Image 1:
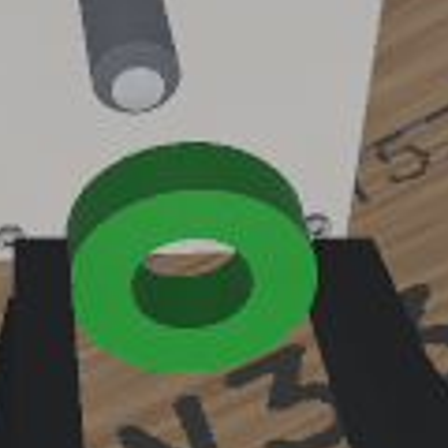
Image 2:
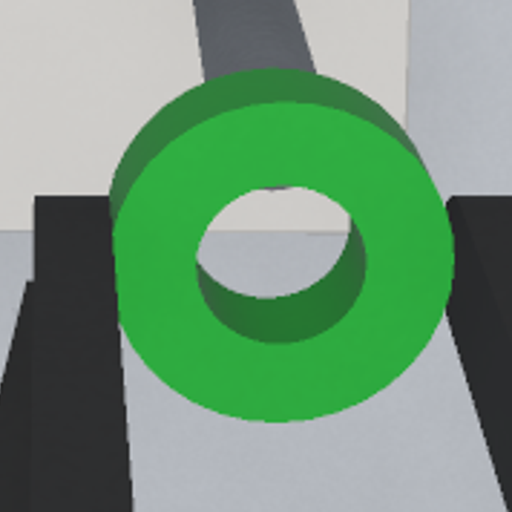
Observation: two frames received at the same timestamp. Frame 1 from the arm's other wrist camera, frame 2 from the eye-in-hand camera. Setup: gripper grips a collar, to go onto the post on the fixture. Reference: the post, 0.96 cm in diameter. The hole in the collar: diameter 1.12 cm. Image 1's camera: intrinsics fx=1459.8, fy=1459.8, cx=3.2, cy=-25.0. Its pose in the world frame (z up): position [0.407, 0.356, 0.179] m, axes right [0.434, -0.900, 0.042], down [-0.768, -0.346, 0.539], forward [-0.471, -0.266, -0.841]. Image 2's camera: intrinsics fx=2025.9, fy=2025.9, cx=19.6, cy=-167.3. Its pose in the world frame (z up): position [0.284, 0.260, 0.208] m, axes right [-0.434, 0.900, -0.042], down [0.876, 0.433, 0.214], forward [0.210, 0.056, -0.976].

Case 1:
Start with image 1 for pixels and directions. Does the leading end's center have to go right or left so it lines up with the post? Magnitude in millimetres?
1.6 mm left
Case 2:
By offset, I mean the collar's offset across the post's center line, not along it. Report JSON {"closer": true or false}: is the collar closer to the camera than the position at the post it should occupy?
{"closer": false}
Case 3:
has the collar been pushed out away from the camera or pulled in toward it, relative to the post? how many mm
pushed out away from the camera, 2.3 mm
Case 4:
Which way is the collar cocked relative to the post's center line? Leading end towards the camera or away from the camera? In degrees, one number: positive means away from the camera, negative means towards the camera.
+1
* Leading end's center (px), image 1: (184, 233)
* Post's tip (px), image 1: (138, 89)
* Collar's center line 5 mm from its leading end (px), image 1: (189, 270)
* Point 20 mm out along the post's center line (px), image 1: (163, 216)
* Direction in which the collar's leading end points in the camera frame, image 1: [0.00, -0.53, 0.85]
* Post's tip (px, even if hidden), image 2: (274, 143)
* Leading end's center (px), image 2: (268, 222)
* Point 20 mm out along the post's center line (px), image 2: (297, 247)
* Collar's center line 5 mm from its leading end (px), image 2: (277, 253)
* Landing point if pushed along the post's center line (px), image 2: (248, 119)
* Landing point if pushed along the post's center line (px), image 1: (156, 103)
